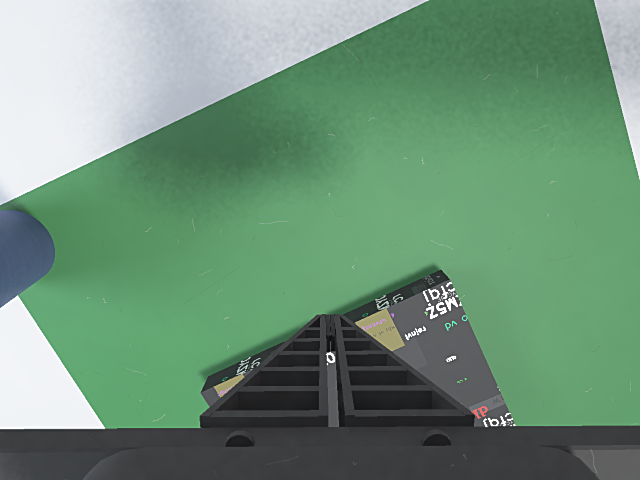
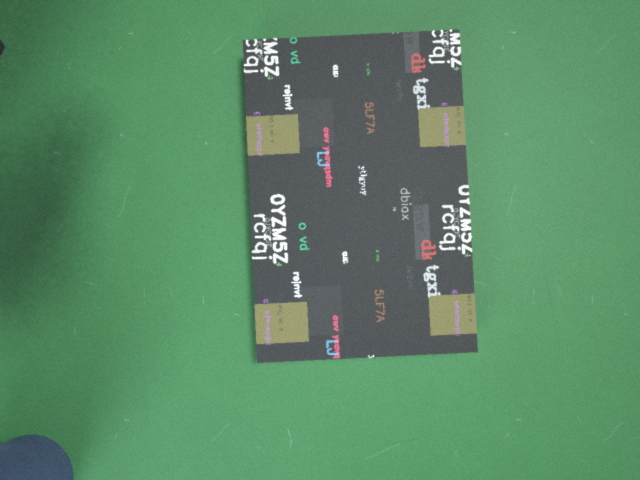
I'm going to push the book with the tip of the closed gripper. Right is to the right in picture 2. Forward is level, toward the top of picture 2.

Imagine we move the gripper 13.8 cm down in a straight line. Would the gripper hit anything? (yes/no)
no
